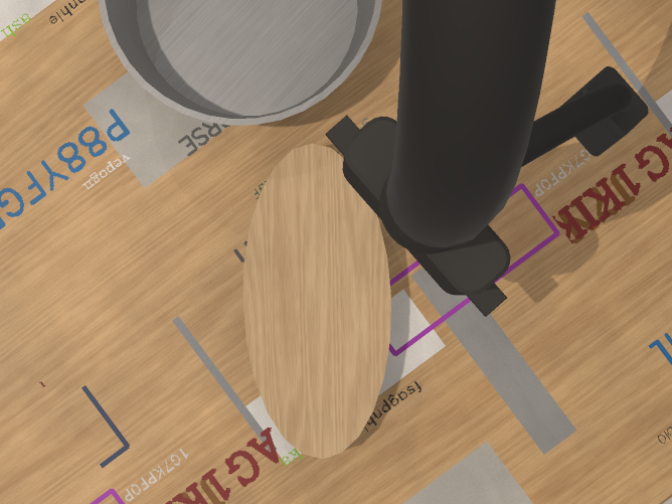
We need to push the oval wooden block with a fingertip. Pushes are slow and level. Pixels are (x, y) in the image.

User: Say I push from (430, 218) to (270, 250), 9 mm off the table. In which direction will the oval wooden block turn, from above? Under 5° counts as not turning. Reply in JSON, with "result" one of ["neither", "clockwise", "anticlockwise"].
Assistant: {"result": "anticlockwise"}

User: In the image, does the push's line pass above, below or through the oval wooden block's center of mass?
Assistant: Above it

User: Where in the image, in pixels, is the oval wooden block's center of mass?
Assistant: (317, 300)
